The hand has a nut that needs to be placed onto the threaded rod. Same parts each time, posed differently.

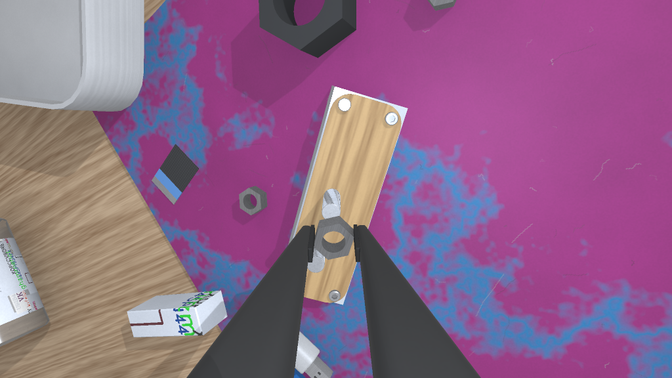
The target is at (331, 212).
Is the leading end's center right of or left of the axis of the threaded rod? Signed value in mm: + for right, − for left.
1.3
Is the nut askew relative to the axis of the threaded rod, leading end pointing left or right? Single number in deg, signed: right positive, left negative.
-1
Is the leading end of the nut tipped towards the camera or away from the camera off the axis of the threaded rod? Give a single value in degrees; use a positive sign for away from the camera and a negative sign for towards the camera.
-5
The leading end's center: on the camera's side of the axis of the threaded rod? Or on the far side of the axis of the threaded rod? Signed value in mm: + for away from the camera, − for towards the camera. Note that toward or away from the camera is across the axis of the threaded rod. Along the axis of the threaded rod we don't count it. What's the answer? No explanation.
1.7
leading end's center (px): (333, 233)
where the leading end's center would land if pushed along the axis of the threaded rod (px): (334, 216)

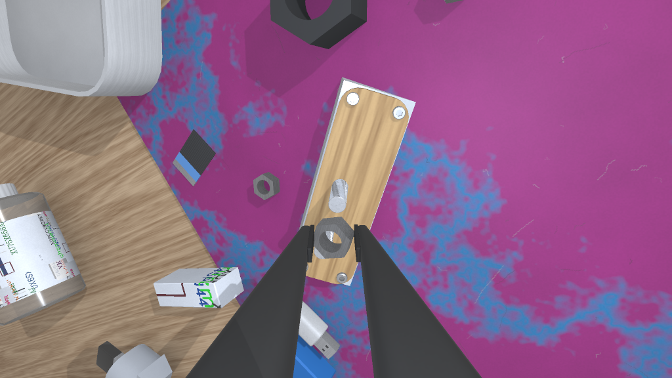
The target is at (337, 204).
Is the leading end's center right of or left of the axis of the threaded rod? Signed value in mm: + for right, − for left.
1.3
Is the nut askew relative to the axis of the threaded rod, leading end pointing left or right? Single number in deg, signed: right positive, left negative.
15
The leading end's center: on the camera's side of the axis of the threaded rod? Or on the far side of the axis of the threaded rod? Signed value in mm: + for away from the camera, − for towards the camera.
-0.2
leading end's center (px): (336, 233)
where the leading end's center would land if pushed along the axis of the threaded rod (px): (340, 204)

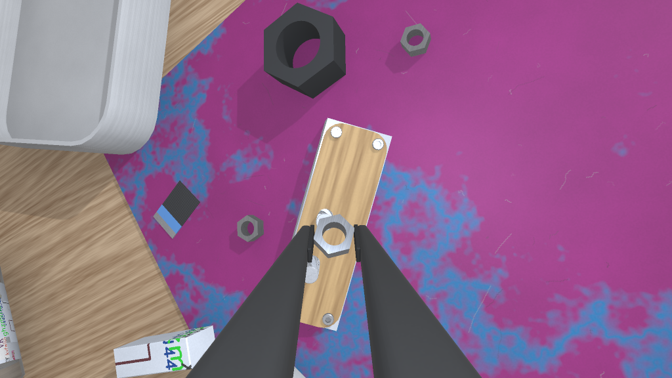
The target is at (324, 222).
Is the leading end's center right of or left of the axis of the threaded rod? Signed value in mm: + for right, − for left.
3.7
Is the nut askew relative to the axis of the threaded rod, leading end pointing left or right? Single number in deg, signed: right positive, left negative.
-1
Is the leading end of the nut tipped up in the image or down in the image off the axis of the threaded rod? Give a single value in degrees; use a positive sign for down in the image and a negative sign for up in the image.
25
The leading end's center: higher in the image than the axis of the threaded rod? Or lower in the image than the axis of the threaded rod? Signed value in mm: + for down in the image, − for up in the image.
2.2
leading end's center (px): (333, 238)
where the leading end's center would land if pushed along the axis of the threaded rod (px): (333, 227)

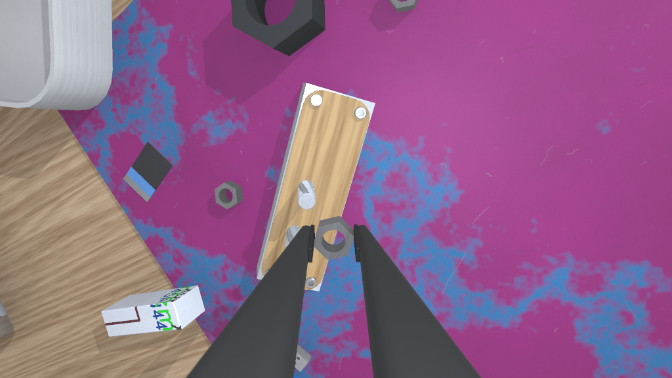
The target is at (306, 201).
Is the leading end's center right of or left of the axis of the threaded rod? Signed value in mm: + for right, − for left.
9.1
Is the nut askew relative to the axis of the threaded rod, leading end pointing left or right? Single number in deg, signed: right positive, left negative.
7
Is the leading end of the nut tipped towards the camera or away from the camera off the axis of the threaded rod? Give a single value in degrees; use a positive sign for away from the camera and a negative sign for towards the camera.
1
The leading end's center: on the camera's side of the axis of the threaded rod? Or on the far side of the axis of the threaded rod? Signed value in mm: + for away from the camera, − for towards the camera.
4.7
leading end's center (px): (334, 233)
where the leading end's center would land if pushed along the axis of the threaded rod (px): (328, 208)

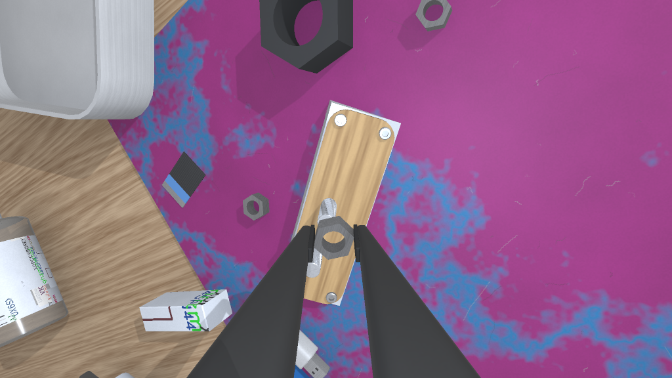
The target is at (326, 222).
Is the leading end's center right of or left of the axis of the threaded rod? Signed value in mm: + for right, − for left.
3.5
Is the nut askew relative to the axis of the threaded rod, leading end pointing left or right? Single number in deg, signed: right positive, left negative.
-2
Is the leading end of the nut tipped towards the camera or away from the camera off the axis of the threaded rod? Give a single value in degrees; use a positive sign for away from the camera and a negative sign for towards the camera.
-4
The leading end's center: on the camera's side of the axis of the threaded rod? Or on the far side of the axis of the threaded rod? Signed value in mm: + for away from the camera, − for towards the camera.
-7.3
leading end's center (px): (333, 233)
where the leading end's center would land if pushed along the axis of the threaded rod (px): (336, 208)

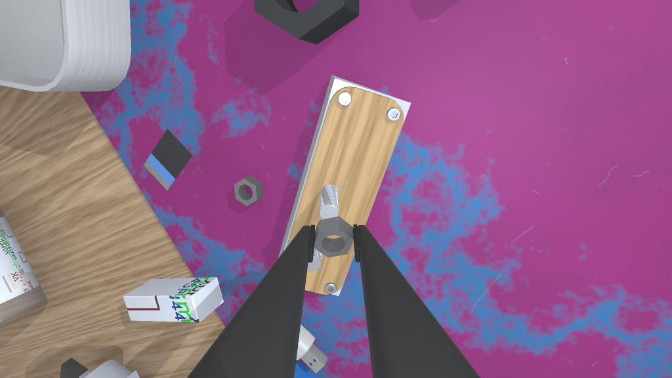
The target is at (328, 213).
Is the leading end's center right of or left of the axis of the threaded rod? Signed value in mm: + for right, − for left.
1.8
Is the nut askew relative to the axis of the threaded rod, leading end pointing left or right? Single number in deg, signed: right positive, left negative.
-1
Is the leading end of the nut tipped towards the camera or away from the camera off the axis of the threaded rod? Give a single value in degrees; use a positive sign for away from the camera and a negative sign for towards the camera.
-16
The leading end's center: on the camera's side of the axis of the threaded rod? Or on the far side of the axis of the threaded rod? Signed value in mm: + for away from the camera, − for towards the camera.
0.4
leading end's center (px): (333, 230)
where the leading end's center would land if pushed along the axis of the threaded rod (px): (333, 214)

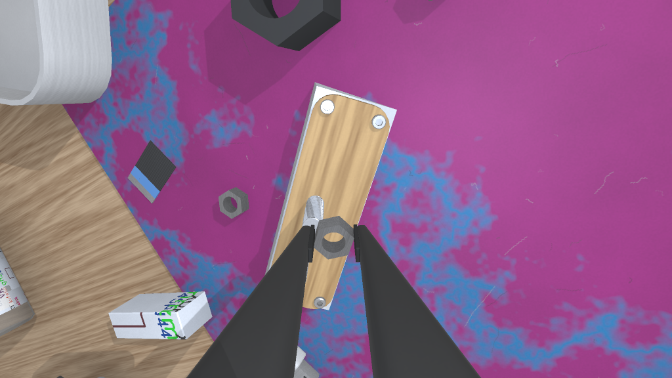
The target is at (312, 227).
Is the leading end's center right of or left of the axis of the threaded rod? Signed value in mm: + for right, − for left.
8.1
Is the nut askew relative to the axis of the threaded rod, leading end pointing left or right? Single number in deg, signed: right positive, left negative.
-1
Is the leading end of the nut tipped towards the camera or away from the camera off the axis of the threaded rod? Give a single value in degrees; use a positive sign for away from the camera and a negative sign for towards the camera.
-5
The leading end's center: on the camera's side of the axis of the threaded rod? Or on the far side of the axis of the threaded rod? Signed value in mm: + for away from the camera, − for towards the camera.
-1.7
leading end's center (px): (333, 232)
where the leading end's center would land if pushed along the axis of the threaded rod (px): (333, 224)
